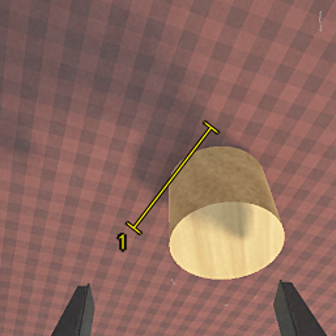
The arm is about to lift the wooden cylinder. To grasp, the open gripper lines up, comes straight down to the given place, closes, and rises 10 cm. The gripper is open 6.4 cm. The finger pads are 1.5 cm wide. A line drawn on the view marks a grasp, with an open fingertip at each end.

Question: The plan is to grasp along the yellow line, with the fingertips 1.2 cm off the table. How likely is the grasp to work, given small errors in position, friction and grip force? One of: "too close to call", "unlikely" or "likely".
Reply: unlikely
